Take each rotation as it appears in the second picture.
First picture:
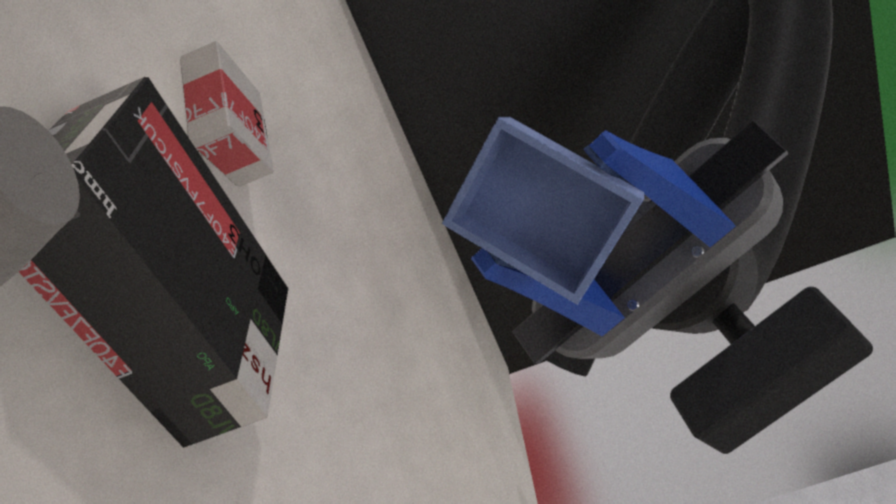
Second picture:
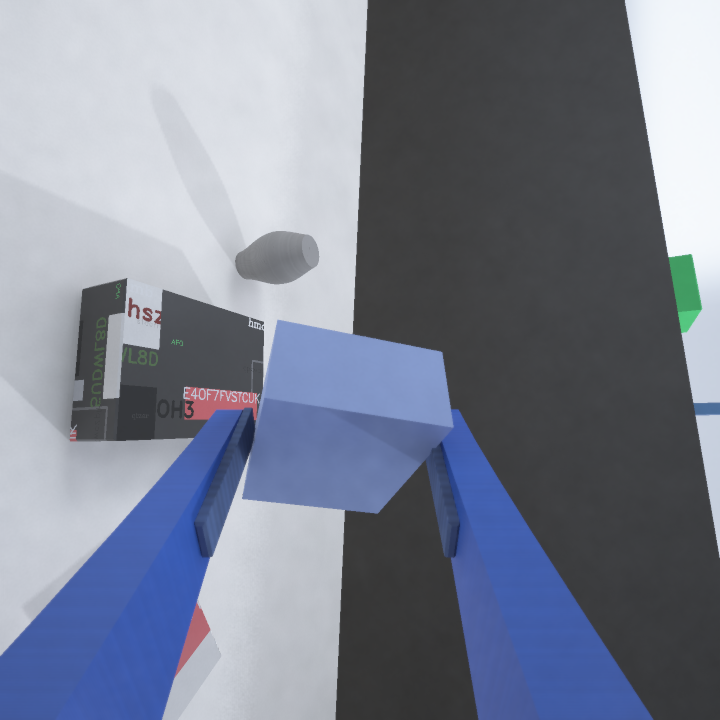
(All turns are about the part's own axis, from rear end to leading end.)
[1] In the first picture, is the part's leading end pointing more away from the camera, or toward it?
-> toward

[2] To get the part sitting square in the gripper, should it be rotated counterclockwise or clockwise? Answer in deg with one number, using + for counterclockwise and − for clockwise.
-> 16

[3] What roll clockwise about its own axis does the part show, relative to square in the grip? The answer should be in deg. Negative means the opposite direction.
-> 16

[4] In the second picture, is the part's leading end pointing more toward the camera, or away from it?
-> away
